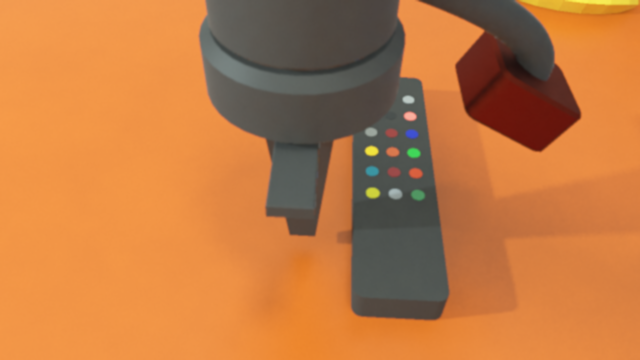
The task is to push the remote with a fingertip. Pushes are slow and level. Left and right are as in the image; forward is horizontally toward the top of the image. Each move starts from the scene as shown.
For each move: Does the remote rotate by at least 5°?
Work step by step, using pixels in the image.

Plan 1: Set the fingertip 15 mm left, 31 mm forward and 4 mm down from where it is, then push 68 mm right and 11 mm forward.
Center of mass: (391, 178)
Path: (277, 189) to (397, 176)
Looking along the push, its line passes 1 mm left of the center of mass.
That leaves almost no lever to turn it.
Answer: No

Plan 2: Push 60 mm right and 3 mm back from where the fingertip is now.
Center of mass: (391, 178)
Path: (302, 230) to (419, 236)
Looking along the push, its line passes 43 mm right of the center of mass.
Pushing on the right turns it counterclockwise.
Answer: Yes

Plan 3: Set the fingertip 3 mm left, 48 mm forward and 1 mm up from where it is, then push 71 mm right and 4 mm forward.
Center of mass: (391, 178)
Path: (300, 161) to (423, 158)
Looking along the push, its line passes 11 mm left of the center of mass.
Pushing on the left turns it clockwise.
Answer: Yes
